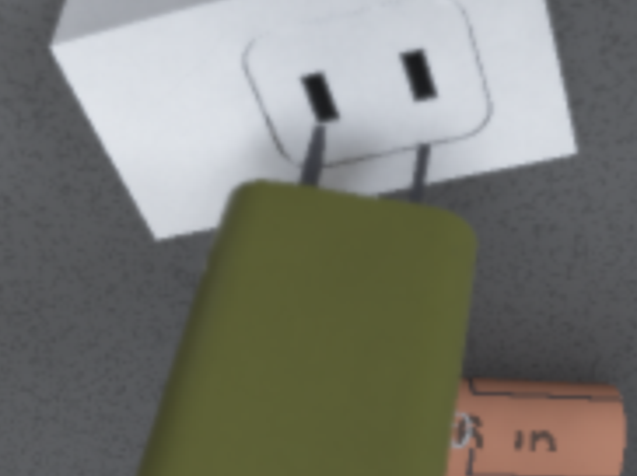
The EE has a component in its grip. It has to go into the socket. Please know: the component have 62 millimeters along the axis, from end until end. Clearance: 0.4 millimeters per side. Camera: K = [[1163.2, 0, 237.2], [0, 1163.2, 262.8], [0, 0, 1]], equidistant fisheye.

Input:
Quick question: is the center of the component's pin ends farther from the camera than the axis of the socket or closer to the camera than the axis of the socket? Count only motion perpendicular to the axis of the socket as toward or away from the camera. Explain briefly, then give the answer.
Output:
Tip at (370,151), socket at (369,87)
Gap along the axis ≈ 7.3 mm
Pushed straight in, it lands at (370,114)
Its miss has a component of 26.9 px farther from the camera
Scale that way ≈ 6.32 px/mm
Offset = 26.9 / 6.32 = 4.3 mm
So: farther
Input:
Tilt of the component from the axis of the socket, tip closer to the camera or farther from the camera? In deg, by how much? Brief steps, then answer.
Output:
If it were straight, the component would be seen about 40° from end-on
It's seen about 43° from end-on
Its back end leans 43 - 40 = 3° farther from the camera, so its tip points closer to the camera
So: closer, 3°
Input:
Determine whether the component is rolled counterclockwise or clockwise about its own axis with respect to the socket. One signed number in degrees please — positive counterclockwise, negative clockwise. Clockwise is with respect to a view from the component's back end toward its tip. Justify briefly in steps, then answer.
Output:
Across its tip, its midline runs from (313,141) to (428,161)
Matched to the socket, that would run from (315,157) to (427,145)
So it's rolled about 20° clockwise
So: -20
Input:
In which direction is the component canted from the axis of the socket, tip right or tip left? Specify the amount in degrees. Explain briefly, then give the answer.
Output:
Tip at (370,151)
30 mm back along its center line: (328,345)
If it were straight, that would be at (373,340)
The difference has a component of 45.3 px left
At about 9.64 px/mm, that's 45.3 / 9.64 = 4.7 mm
Its back end leans asin(4.7 / 30) = 9° that way, so its tip points right
So: right, 9°
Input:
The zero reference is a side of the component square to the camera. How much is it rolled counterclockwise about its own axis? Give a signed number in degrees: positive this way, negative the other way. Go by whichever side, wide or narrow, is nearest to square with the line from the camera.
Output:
4
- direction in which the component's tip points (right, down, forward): [0.22, -0.74, 0.64]
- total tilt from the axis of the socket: 9°
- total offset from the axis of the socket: 4.3 mm
